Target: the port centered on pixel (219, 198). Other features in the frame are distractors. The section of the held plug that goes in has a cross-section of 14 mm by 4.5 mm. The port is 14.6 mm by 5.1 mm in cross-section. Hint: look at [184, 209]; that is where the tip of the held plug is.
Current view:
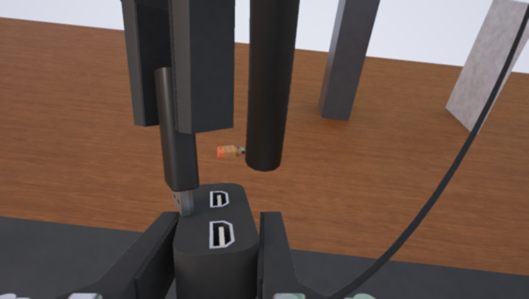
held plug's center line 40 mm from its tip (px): [173, 93]
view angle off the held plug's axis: 69°
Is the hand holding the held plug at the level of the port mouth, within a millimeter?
yes
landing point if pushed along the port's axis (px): [184, 210]
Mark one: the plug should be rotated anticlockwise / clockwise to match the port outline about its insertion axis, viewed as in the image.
clockwise
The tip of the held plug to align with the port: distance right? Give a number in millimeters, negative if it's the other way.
12.8
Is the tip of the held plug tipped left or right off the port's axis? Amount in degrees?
right, 2°
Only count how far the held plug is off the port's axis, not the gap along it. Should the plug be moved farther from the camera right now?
Yes
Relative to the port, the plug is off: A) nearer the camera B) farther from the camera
A
